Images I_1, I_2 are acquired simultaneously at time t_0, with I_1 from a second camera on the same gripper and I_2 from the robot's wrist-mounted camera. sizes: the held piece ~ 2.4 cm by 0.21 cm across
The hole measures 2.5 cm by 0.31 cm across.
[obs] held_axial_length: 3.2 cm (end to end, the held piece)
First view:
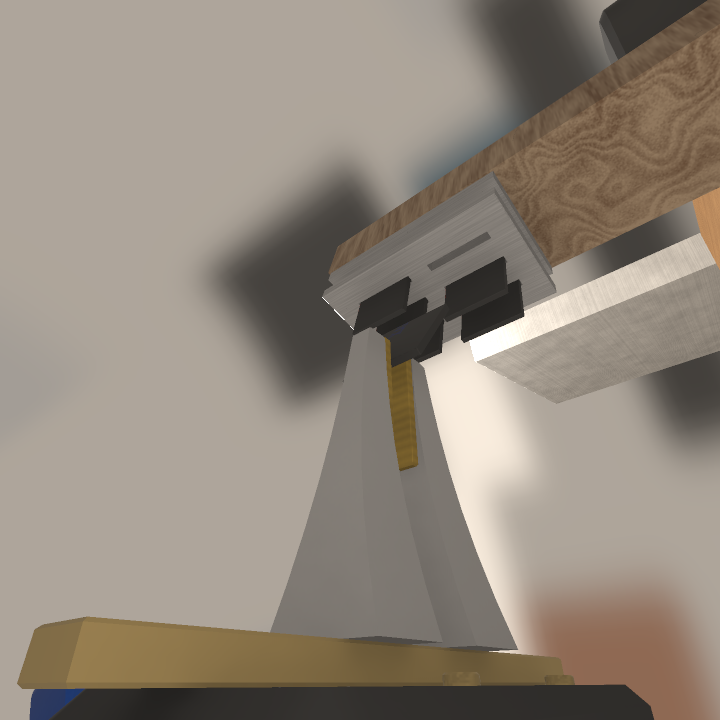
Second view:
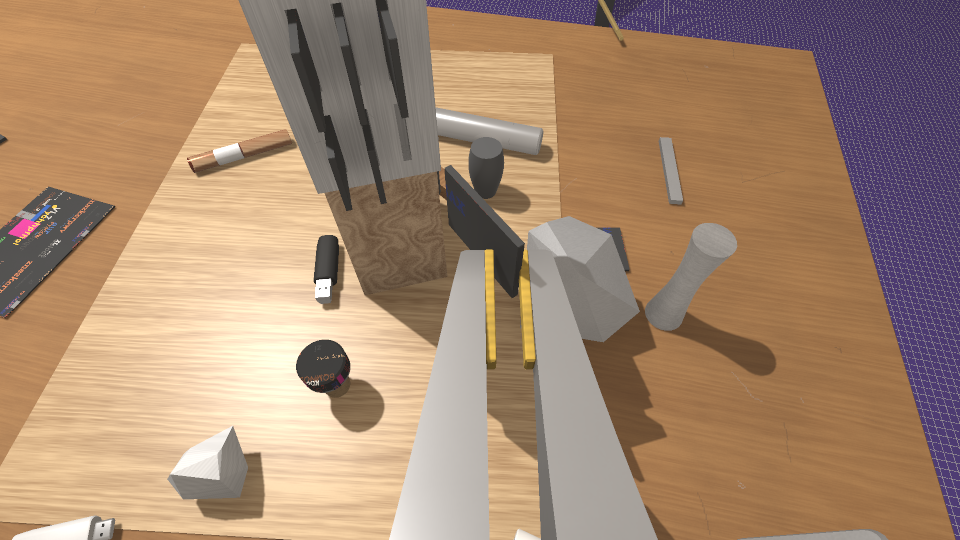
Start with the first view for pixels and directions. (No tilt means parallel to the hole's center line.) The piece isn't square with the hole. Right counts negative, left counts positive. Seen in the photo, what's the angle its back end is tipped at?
12°
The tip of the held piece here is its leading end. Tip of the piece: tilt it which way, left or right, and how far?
12° to the left
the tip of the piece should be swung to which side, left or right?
left
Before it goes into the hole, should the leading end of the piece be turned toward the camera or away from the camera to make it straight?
toward
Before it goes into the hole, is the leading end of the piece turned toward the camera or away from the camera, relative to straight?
away
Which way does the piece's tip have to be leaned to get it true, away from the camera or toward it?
Toward
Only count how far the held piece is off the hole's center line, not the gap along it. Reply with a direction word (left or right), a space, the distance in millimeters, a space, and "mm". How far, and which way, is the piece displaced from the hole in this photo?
left 12.3 mm
